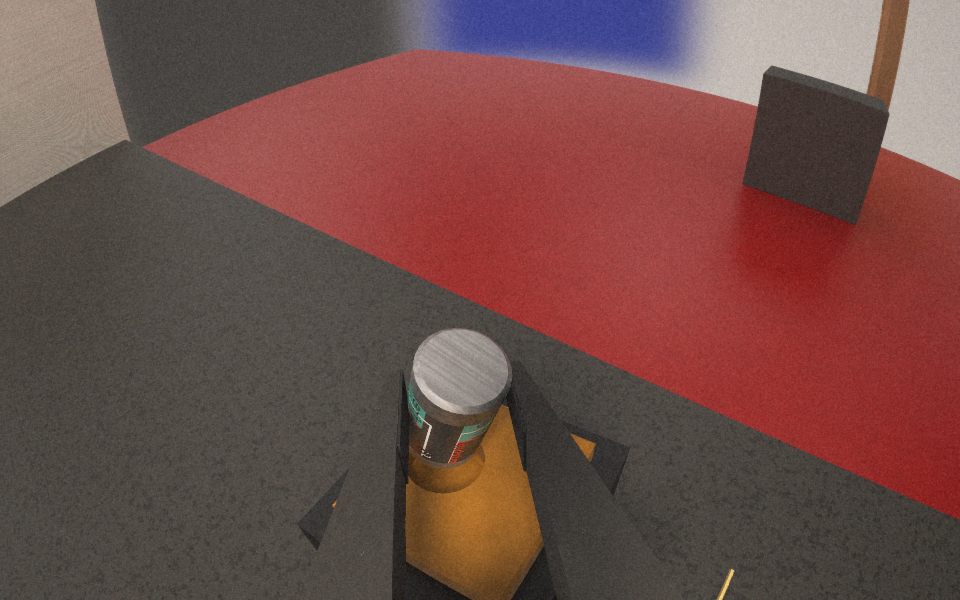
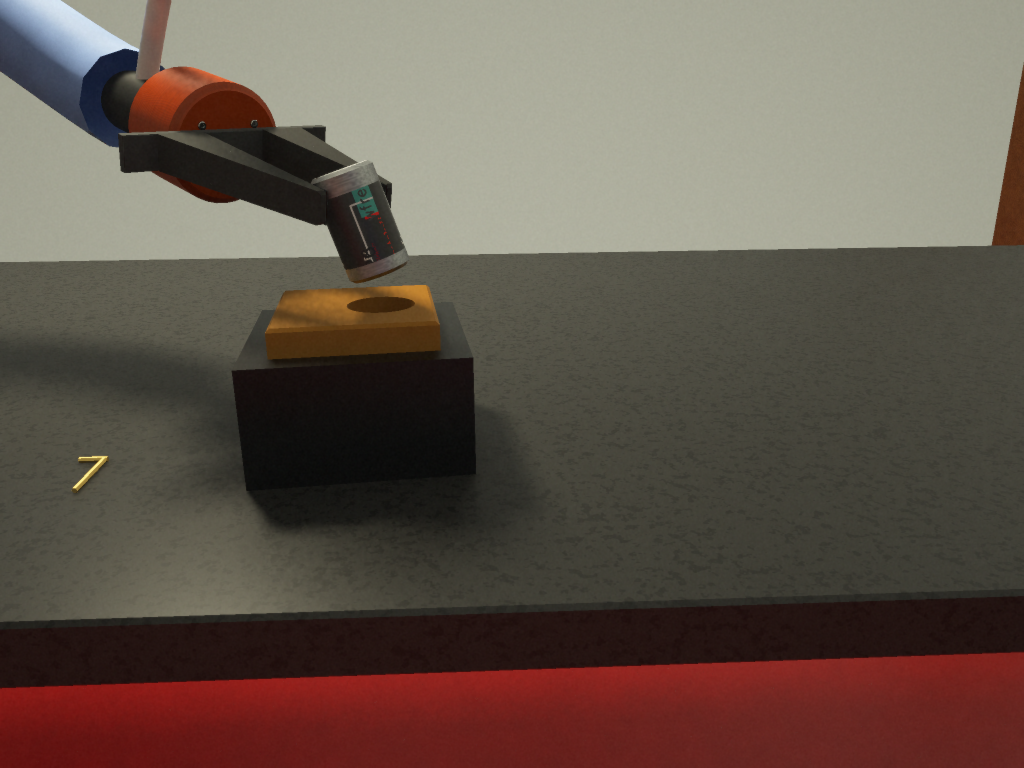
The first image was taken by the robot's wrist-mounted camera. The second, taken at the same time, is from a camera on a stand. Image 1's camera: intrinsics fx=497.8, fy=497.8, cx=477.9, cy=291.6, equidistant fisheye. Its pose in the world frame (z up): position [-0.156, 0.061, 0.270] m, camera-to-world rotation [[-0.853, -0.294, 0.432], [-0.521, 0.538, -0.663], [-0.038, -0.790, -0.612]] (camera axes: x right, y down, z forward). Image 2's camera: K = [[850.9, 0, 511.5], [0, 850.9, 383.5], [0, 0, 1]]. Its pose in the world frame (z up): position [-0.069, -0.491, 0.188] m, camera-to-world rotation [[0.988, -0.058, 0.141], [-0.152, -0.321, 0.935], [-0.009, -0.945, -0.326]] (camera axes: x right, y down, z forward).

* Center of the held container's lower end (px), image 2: [380, 272]
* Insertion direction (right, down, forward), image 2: [0.01, 0.95, 0.33]
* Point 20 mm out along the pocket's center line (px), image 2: [378, 268]
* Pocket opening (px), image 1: [444, 458]
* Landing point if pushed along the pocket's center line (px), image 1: [444, 455]
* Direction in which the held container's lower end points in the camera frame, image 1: [-0.20, 0.63, 0.75]
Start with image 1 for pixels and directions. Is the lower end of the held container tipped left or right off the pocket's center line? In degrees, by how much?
Left, 11°
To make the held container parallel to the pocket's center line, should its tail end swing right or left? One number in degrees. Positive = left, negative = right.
+11
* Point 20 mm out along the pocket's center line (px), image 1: [440, 433]
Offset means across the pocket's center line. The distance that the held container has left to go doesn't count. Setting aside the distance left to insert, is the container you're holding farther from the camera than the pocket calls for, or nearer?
Farther
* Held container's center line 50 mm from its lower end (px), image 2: [344, 182]
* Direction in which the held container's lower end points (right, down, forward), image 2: [0.32, 0.90, 0.31]
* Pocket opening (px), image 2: [380, 304]
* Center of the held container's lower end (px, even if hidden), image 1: [440, 433]
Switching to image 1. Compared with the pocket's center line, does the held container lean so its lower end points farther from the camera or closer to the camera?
Farther
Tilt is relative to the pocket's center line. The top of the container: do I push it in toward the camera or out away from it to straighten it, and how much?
Out away from the camera, 14 degrees
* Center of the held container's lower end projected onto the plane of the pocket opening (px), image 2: [382, 304]
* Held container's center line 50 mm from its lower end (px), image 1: [461, 375]
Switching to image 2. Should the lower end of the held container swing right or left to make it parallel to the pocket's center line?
Left
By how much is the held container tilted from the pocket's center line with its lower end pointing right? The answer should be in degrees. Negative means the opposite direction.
+18
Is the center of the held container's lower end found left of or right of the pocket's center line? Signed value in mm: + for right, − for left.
+1.0
